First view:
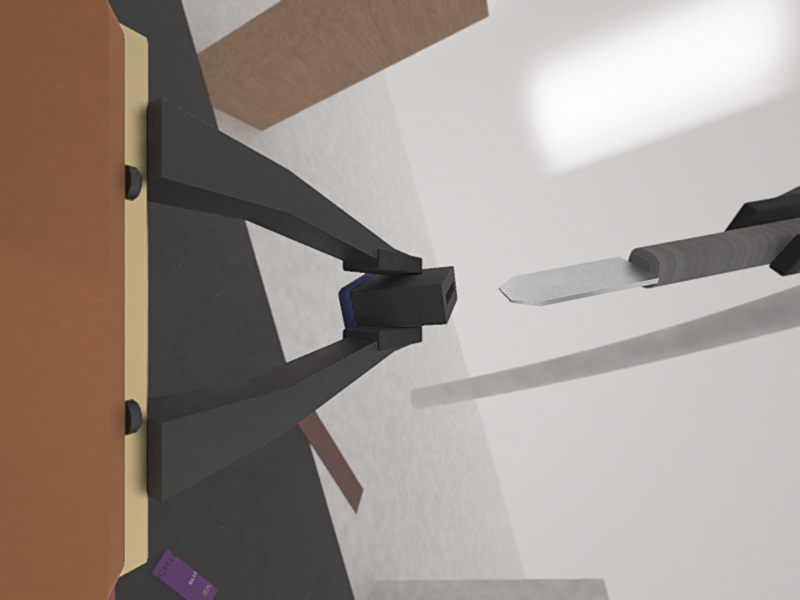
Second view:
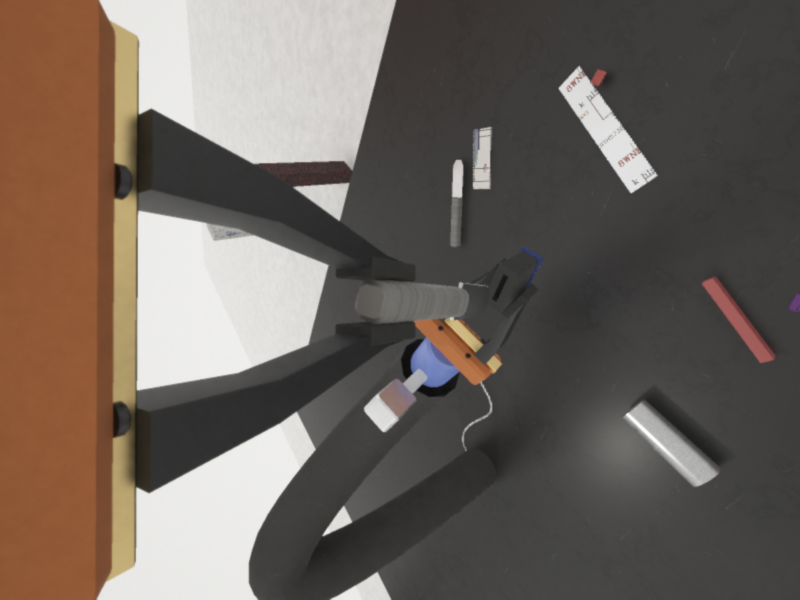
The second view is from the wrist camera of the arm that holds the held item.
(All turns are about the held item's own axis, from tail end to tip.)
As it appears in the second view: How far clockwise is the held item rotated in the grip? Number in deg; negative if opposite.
15.7
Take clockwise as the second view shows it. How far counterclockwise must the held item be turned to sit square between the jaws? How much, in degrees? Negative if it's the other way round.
15.7
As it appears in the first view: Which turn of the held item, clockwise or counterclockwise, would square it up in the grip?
Clockwise
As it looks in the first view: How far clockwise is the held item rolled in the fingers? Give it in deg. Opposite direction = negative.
-15.7
